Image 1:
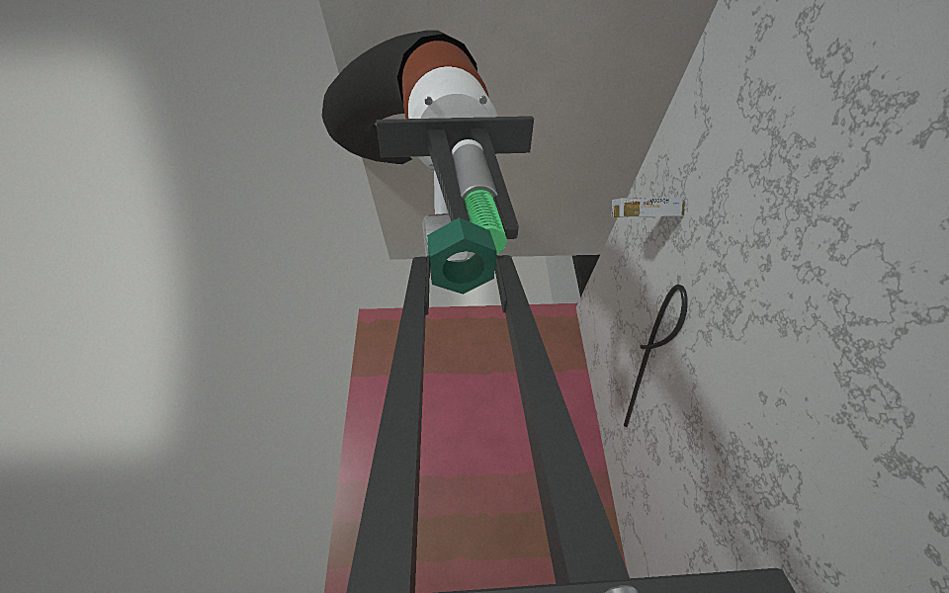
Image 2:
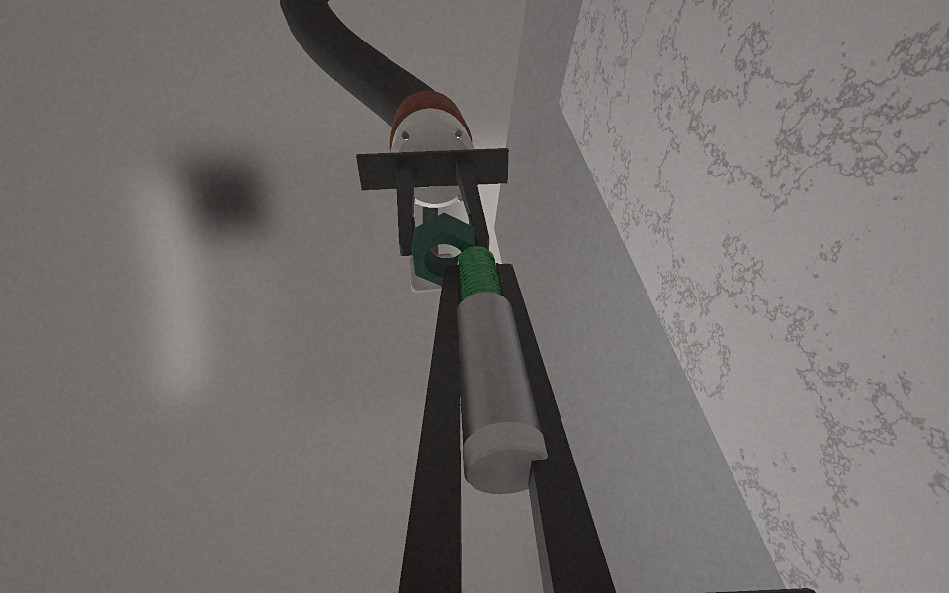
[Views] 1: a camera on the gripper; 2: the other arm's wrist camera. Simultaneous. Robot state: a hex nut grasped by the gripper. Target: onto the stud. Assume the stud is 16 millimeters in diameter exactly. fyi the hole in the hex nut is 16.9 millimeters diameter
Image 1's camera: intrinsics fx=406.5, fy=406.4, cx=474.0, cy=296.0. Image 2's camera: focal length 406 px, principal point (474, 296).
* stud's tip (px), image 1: (488, 243)
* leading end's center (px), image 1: (458, 246)
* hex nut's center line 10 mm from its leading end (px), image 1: (462, 262)
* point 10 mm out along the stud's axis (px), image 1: (492, 256)
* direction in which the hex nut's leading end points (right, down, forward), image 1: [-0.17, -0.71, 0.68]
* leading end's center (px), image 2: (444, 261)
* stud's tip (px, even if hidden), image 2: (475, 261)
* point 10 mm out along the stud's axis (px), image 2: (474, 249)
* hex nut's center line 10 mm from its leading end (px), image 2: (445, 247)
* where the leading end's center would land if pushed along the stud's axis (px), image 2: (444, 263)
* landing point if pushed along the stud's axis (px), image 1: (458, 244)
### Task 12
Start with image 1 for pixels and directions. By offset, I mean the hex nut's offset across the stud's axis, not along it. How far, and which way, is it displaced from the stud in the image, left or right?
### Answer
12.8 mm left
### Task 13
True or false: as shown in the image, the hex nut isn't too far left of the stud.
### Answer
False
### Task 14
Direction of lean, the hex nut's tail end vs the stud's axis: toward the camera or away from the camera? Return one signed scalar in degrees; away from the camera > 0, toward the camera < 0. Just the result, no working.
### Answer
6
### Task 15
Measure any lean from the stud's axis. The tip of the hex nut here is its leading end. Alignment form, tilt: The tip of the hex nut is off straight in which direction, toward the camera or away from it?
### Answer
The tip is off straight by 6° toward the camera.
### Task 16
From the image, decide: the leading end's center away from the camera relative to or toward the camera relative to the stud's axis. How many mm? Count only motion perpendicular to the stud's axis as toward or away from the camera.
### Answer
toward, 2.4 mm
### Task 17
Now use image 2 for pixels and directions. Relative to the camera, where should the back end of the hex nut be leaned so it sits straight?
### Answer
Away from the camera
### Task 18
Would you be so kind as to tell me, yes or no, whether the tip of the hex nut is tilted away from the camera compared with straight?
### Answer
Yes
